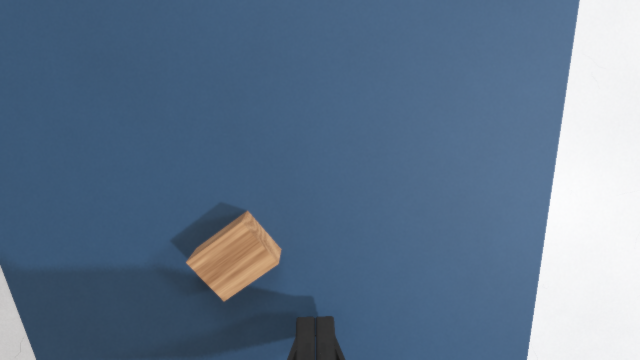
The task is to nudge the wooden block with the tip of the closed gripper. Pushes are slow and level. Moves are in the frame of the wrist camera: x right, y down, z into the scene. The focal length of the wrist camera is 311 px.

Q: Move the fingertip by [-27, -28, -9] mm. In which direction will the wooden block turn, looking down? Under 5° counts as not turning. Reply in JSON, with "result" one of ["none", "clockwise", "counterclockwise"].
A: {"result": "none"}

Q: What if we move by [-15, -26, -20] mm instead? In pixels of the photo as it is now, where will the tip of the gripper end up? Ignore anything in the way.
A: [272, 286]

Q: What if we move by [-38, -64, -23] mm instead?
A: [205, 178]
